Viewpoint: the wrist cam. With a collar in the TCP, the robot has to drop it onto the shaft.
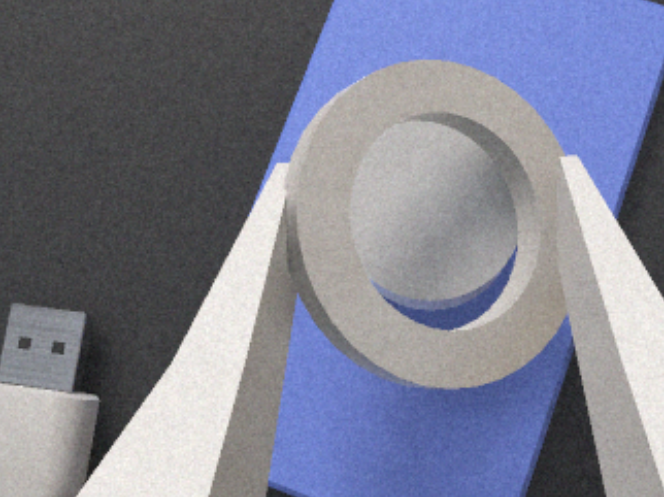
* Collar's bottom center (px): [428, 224]
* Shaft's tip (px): [430, 206]
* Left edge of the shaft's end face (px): [336, 207]
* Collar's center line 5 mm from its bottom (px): [448, 219]
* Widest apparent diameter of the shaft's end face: 188 px
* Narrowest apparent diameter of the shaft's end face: 183 px
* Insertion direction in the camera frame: [0.07, 0.22, 0.97]
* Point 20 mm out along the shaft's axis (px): [430, 179]
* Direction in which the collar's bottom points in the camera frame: [-0.43, 0.20, 0.88]
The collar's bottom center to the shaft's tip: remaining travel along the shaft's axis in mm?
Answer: Unclear when looking along the axis: roughly 8 to 24 mm. A side view would help.
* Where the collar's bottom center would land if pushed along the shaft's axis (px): [428, 235]
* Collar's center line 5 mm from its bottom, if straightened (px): [428, 218]
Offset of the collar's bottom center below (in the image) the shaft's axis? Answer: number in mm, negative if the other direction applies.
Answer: 4
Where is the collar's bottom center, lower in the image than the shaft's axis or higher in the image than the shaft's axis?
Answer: Lower
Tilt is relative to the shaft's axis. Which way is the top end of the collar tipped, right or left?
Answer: It's tipped right.
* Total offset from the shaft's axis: 4 mm
